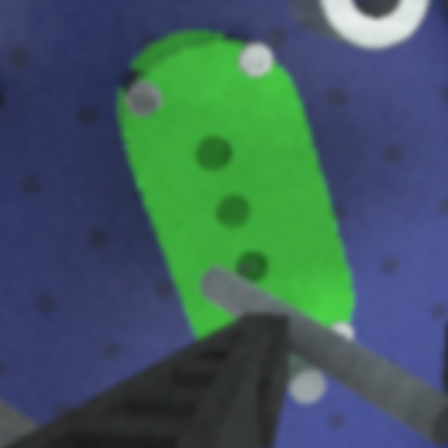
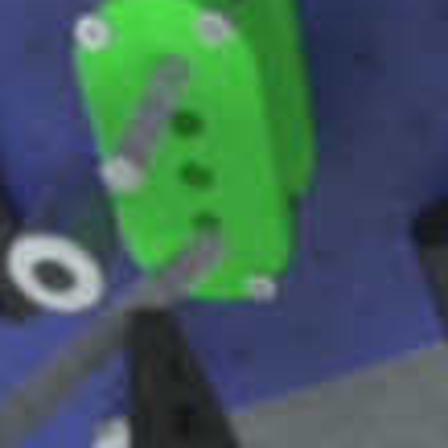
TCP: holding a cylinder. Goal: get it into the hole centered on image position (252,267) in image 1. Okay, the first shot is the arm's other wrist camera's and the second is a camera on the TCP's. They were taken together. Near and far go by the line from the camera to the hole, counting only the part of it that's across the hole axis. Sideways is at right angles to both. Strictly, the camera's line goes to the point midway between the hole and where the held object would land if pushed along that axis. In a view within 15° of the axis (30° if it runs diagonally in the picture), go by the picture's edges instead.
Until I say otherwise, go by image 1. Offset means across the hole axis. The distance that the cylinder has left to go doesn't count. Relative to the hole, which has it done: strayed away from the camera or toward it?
toward
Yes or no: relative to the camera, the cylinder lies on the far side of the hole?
No
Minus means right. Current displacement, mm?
6.5 mm
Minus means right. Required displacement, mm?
-6.5 mm
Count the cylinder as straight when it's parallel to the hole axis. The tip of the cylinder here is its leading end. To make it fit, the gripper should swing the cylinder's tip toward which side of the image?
Right
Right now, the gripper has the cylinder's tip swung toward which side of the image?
Left
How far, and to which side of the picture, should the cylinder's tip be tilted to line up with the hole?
18.8° to the right
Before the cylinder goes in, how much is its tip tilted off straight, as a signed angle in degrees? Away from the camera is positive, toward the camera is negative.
-10.3°
